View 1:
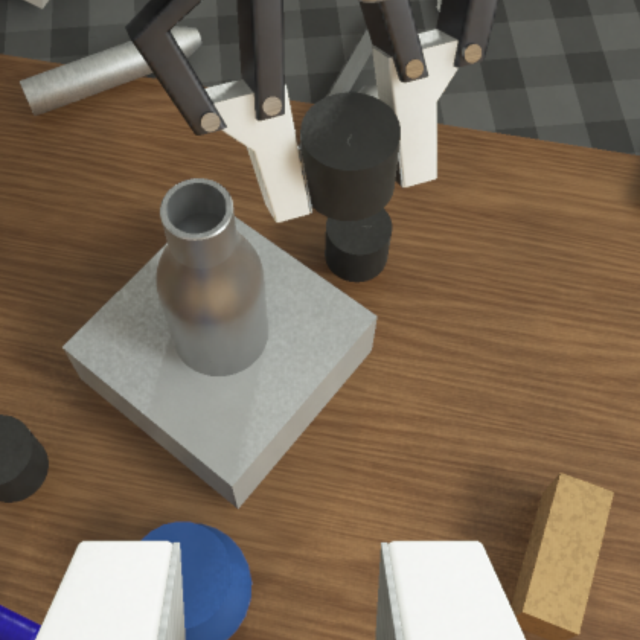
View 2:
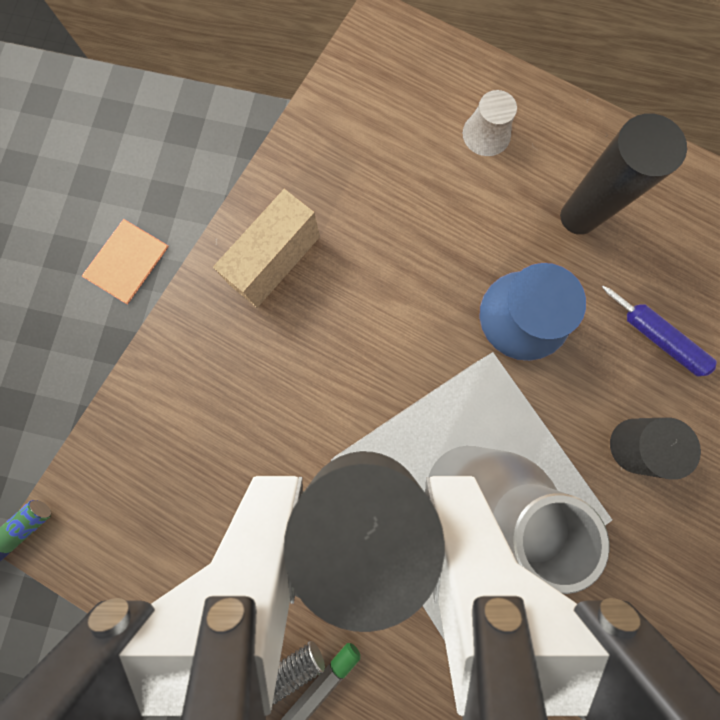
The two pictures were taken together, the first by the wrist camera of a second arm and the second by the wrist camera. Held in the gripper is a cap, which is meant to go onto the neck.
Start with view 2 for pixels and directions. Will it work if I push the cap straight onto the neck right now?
Not yet. Swing the cap's tail end 2° up in the image, pivoting on its leading end. Shift the cap 40 mm right and 6 mm down in the image. Then guide it straight on.
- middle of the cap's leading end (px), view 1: [348, 183]
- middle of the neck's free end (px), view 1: [196, 208]
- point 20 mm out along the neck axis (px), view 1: [187, 163]
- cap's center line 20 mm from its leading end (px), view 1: [350, 134]
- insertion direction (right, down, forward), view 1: [0.02, 0.45, 0.89]
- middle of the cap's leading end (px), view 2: [364, 512]
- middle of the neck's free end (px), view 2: [562, 543]
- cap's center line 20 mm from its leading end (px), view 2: [364, 543]
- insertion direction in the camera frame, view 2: [0.00, 0.15, 0.99]
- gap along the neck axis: 2 mm
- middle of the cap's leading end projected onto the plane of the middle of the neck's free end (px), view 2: [364, 511]
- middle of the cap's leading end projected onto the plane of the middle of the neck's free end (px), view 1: [347, 187]
